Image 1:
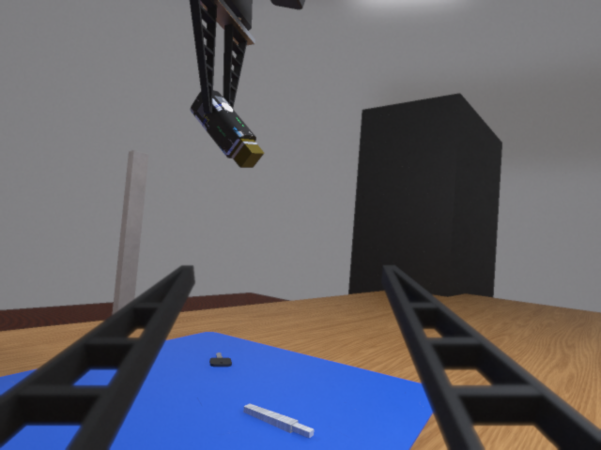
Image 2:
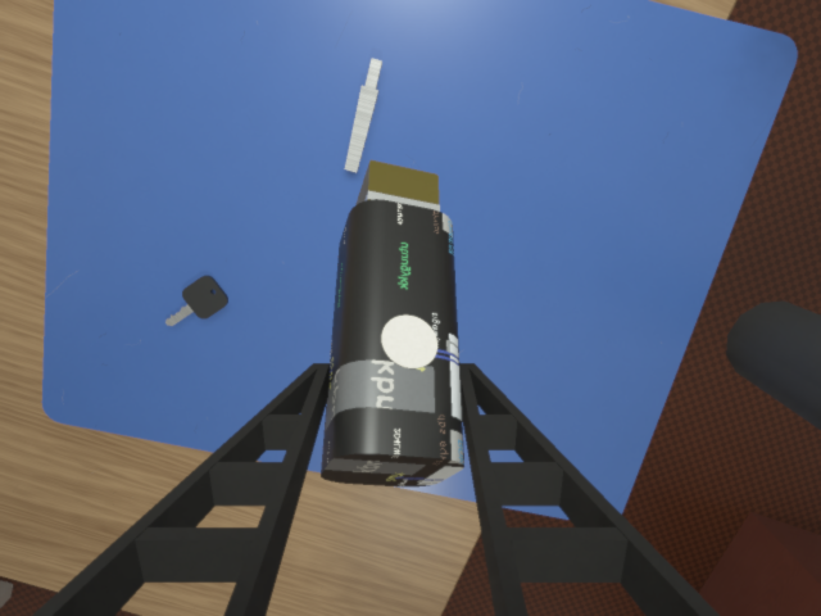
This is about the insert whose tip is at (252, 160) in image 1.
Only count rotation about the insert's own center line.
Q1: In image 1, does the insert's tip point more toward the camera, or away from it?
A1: Toward
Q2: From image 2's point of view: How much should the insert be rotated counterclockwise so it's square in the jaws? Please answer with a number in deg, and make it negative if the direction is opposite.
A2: 17
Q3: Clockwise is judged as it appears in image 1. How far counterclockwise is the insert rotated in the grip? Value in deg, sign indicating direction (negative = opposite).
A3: 17
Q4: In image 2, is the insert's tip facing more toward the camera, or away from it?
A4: Away
